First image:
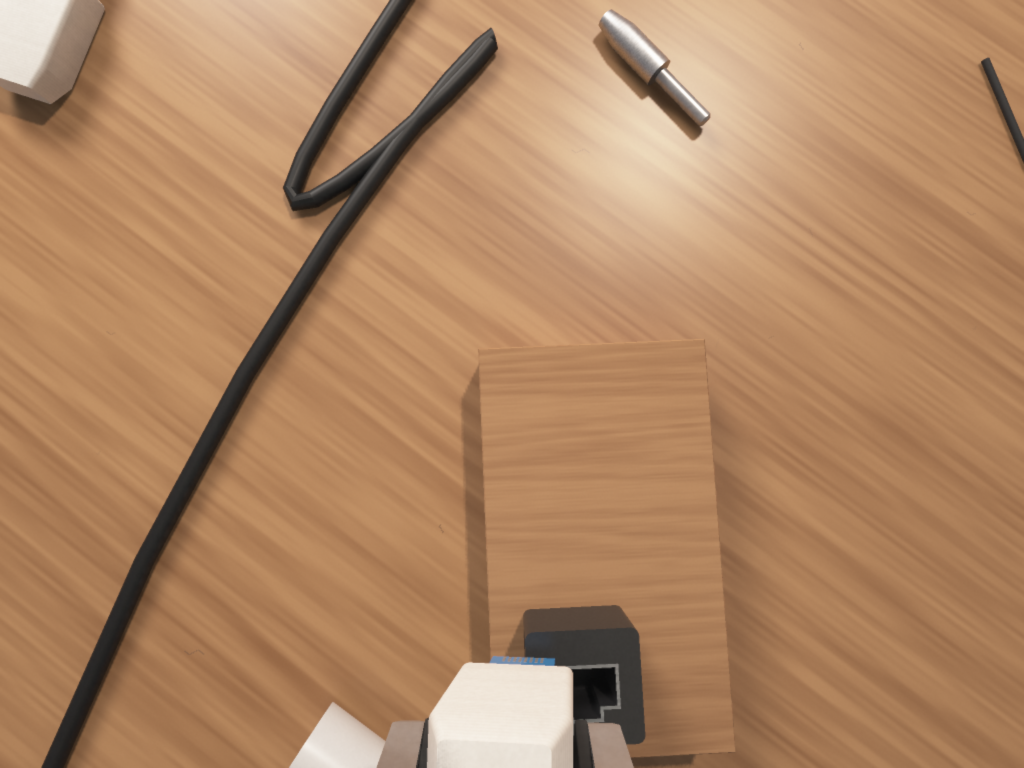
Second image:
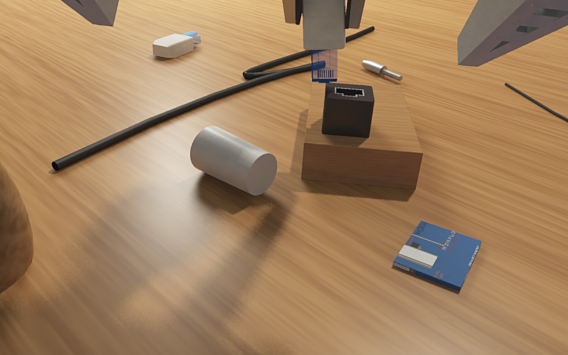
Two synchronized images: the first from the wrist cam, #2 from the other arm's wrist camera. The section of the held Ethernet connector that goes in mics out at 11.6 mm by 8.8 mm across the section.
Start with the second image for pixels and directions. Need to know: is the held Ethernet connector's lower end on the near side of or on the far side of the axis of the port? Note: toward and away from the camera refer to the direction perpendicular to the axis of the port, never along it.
Far side
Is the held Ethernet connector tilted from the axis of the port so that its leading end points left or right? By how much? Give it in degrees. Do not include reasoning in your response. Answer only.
Right, 6 deg
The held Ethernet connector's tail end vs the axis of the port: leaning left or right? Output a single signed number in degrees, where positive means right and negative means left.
-6
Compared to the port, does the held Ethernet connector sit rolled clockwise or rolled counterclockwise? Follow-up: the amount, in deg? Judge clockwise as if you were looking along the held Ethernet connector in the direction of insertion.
Clockwise, 3 deg
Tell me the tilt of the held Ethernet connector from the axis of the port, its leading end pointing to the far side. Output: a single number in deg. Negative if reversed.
-5
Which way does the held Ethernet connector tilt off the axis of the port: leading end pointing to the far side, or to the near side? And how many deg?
Near side, 5 deg
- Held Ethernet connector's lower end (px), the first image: (523, 675)
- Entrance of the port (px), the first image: (584, 687)
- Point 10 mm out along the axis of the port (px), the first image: (591, 709)
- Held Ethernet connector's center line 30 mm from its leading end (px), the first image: (507, 733)
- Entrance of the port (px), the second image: (349, 91)
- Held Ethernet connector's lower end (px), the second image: (324, 80)
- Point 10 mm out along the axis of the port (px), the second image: (351, 70)
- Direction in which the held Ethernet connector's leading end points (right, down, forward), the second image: [0.04, 0.91, 0.41]
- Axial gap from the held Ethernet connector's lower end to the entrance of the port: 3 mm
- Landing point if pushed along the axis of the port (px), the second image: (324, 86)
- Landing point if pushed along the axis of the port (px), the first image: (523, 669)
